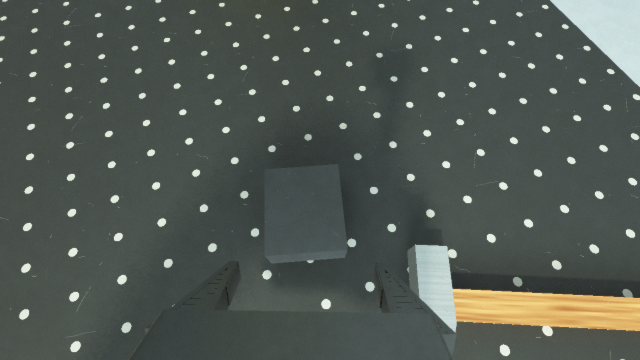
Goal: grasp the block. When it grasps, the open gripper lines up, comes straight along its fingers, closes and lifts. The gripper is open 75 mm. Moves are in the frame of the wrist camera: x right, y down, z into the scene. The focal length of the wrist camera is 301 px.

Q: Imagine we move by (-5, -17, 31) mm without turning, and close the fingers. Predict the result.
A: It slips out as the fingers close.

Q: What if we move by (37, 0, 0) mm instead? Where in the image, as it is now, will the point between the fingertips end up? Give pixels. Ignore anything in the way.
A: (373, 271)
